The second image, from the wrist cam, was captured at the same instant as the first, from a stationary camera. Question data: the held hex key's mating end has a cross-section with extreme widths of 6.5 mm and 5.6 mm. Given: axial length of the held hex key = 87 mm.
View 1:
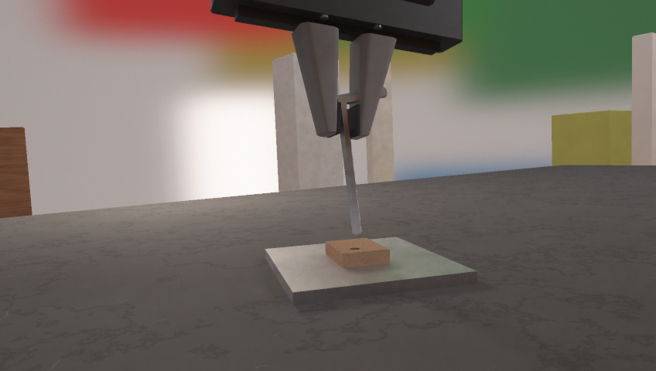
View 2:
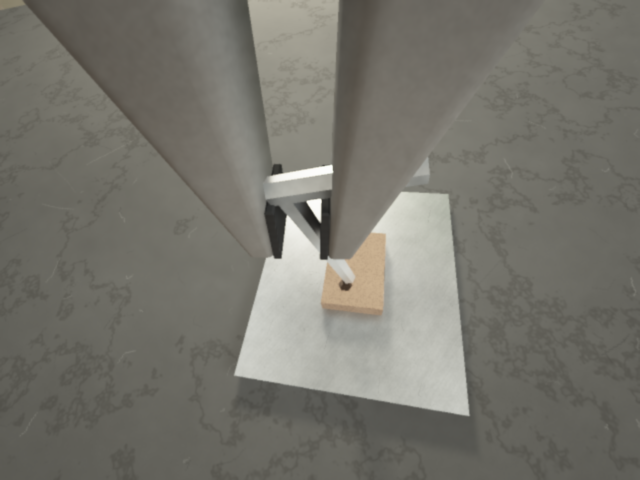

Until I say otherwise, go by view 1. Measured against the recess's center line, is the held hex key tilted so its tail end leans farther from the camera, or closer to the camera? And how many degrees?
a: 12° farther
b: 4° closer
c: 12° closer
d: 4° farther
c
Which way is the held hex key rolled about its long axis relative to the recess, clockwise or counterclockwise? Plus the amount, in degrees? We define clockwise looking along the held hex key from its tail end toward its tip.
8° counterclockwise
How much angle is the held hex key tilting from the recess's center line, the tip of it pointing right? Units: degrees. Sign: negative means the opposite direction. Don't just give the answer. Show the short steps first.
Tip at [357, 232]
50 mm back along its center line: [347, 155]
If it were straight, that would be at [353, 153]
The difference has a component of 6.3 px left
At about 1.64 px/mm, that's 6.3 / 1.64 = 3.8 mm
Its tail end leans asin(3.8 / 50) = 4° that way, so its tip points right
=> +4
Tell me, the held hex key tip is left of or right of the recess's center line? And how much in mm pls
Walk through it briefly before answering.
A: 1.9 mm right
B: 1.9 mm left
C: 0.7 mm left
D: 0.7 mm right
Tip at [357, 232], recess at [354, 248]
Gap along the axis ≈ 10.0 mm
Pushed straight in, it lands at [357, 248]
Its miss has a component of 3.1 px right
Scale that way ≈ 1.59 px/mm
Offset = 3.1 / 1.59 = 1.9 mm
=> A
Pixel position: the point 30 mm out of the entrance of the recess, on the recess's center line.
[352, 201]
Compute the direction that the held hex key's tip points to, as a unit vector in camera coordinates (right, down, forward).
[0.13, 0.95, 0.28]
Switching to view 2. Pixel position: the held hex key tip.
[348, 277]
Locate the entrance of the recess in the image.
[345, 284]
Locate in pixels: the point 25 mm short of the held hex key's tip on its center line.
[338, 263]
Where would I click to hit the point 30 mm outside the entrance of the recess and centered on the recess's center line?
[343, 258]
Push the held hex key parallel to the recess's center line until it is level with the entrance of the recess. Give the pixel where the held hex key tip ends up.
[349, 285]
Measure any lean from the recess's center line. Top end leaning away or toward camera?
toward
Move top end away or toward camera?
away
